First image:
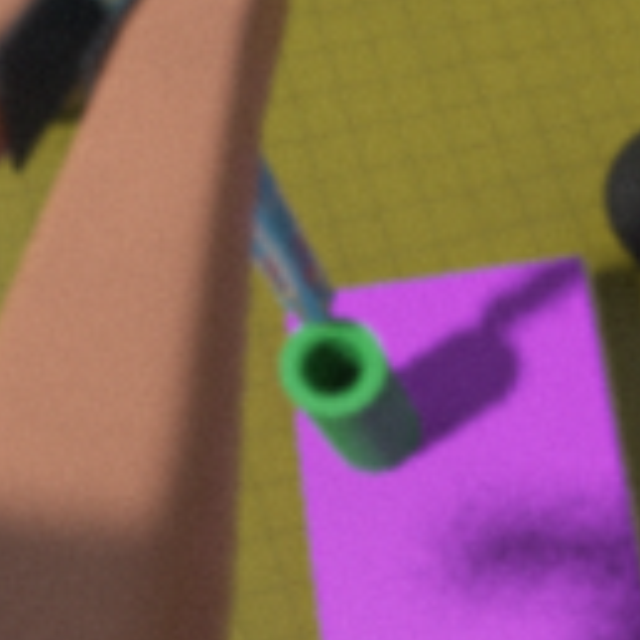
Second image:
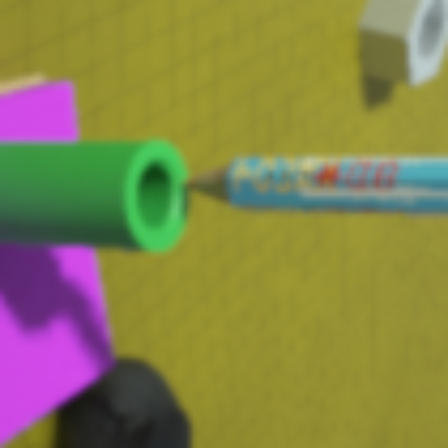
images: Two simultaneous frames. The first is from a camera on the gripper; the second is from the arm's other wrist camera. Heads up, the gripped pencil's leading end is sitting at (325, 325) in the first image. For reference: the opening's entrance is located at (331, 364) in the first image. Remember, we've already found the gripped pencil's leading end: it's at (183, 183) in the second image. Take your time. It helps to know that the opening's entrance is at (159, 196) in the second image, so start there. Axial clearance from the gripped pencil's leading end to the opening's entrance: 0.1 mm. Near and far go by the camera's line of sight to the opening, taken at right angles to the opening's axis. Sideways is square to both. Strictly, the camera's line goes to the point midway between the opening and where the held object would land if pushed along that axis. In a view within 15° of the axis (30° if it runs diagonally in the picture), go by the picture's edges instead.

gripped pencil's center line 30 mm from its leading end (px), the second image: (369, 185)
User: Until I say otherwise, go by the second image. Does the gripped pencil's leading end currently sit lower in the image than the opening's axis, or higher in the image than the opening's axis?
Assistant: higher
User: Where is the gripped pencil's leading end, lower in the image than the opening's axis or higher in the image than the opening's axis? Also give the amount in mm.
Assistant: higher, 1.7 mm
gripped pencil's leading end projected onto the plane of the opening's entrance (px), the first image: (325, 325)
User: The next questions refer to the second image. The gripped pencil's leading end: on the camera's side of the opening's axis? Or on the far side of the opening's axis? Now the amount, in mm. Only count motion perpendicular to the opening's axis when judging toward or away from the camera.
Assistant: far side, 5.6 mm
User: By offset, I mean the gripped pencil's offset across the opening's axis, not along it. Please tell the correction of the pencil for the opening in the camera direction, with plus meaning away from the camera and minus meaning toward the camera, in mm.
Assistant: -5.6 mm
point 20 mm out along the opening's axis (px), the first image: (302, 318)
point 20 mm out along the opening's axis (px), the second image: (280, 198)
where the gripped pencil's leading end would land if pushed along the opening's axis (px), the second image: (182, 183)
